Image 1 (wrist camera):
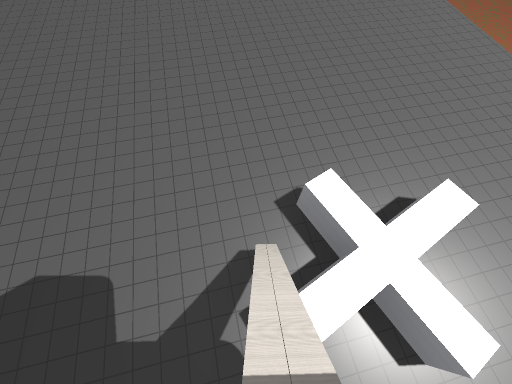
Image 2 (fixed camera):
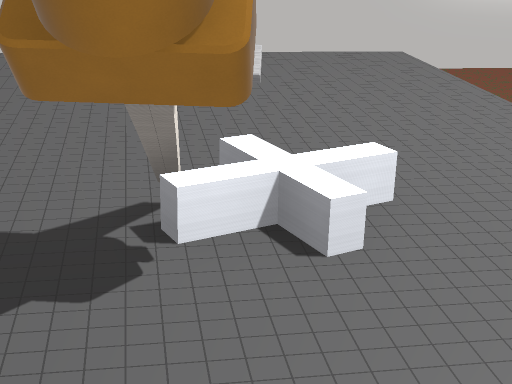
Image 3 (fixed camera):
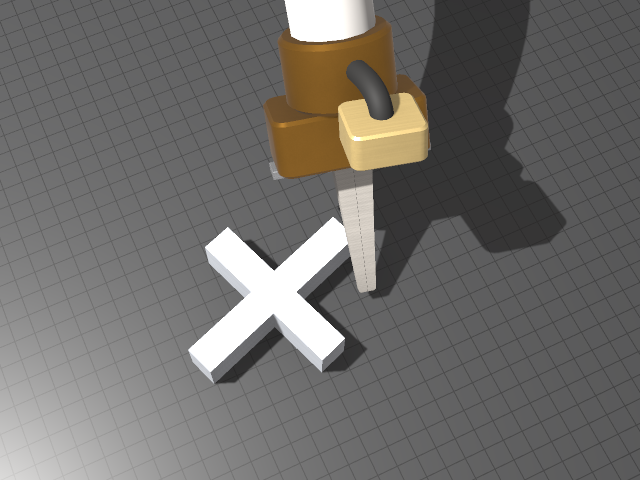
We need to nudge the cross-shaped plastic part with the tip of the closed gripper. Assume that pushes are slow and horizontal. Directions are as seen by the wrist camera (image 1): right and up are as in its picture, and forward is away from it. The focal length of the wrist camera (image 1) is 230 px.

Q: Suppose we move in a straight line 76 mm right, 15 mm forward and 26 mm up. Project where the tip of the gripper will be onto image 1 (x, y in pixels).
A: [379, 203]

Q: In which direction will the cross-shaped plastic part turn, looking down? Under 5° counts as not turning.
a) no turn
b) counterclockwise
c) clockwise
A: c
